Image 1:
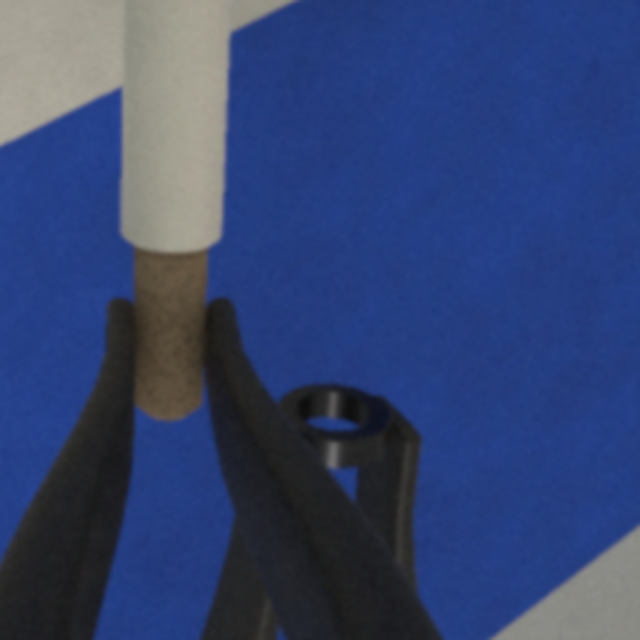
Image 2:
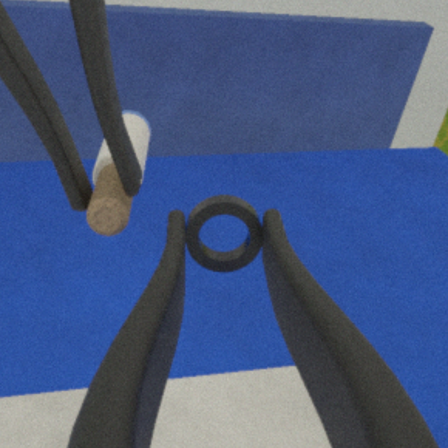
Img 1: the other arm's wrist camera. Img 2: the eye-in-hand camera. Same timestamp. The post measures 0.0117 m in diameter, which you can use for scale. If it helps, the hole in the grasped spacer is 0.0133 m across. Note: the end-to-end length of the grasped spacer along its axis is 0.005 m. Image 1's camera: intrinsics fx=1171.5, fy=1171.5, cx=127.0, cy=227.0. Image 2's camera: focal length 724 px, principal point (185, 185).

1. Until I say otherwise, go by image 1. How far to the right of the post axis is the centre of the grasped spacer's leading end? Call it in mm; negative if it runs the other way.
28.4
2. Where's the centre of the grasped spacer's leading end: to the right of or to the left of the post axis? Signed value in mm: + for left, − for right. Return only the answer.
-28.4
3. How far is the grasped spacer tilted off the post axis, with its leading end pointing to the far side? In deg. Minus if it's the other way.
0.0
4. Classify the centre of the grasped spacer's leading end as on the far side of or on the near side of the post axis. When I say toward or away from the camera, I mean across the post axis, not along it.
far side
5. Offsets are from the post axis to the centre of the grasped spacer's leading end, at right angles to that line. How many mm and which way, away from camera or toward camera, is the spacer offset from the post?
13.5 mm away from the camera.
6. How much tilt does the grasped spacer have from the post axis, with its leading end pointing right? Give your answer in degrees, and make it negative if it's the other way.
0.0
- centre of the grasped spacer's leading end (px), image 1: (333, 410)
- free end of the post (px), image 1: (167, 408)
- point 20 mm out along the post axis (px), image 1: (164, 509)
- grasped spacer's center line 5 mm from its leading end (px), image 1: (331, 435)
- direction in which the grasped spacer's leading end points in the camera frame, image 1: [0.01, -0.93, -0.37]
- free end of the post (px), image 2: (106, 219)
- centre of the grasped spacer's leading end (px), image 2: (223, 229)
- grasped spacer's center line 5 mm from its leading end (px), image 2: (224, 237)
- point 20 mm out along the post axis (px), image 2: (98, 253)
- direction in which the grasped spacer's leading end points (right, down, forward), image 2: [0.00, -0.37, 0.93]
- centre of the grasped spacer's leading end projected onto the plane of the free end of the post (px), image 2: (222, 219)
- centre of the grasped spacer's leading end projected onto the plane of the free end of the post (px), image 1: (336, 381)
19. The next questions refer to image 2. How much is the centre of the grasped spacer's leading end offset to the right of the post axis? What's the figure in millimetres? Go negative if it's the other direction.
31.4
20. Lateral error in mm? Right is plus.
31.4 mm
